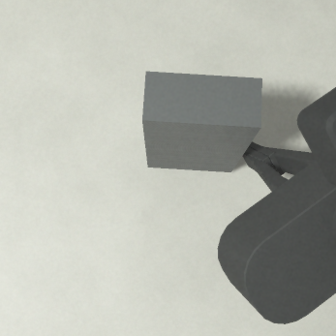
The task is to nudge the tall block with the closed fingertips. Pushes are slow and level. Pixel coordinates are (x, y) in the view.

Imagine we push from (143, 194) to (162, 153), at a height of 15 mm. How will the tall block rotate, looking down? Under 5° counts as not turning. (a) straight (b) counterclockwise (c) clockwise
c
